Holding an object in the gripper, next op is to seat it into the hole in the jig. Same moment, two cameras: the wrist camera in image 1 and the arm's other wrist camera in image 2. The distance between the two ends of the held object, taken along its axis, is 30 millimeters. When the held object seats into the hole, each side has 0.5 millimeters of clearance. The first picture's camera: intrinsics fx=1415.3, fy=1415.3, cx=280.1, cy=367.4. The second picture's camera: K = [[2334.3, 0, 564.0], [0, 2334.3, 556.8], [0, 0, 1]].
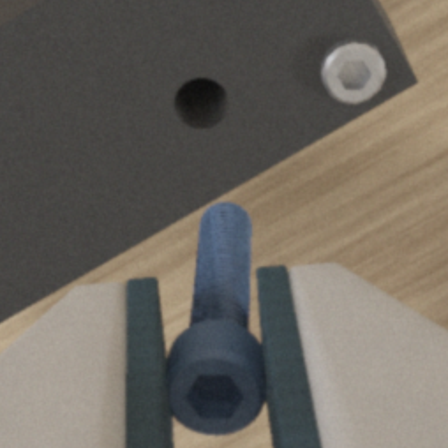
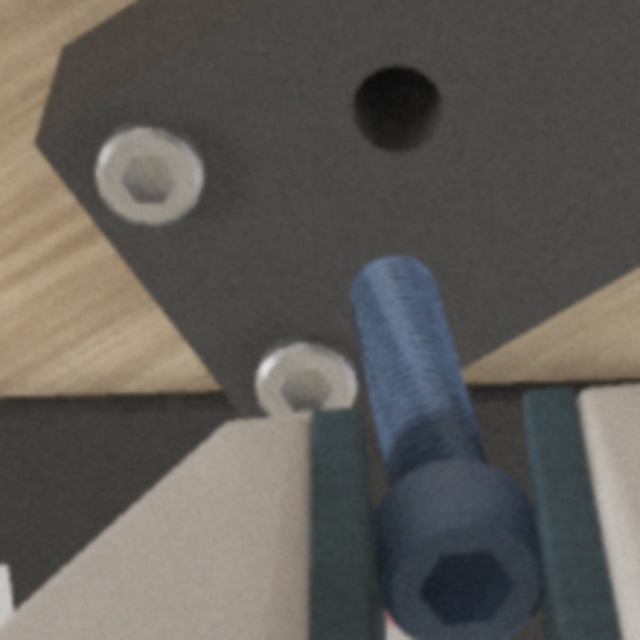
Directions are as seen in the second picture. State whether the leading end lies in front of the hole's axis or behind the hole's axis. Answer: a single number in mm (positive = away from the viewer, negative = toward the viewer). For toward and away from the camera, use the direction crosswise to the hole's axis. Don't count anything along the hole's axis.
0

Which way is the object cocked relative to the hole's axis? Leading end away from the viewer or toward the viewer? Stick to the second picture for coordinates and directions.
Toward

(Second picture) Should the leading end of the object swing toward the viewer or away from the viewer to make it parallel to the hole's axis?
Away

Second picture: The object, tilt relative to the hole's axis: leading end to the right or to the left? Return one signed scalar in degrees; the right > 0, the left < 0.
-5

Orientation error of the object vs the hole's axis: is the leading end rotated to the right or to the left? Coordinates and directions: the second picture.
Left

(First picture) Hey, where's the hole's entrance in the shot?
(201, 103)

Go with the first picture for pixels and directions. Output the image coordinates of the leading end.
(226, 224)

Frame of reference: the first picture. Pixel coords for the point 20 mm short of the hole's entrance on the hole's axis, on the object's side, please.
(210, 182)

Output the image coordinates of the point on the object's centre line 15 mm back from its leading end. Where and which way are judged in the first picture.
(220, 301)

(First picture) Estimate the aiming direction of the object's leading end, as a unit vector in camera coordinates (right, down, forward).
[0.00, -0.52, 0.86]

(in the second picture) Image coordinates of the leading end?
(393, 293)

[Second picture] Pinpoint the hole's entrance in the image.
(397, 109)

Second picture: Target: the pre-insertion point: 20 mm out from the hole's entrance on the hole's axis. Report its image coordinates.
(406, 227)

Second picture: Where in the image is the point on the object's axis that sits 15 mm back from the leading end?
(426, 425)

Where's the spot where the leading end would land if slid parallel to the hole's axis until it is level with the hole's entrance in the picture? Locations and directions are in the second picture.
(382, 110)

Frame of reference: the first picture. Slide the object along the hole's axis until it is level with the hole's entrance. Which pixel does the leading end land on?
(210, 102)

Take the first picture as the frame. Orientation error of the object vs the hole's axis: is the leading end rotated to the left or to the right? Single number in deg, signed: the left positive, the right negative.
-5
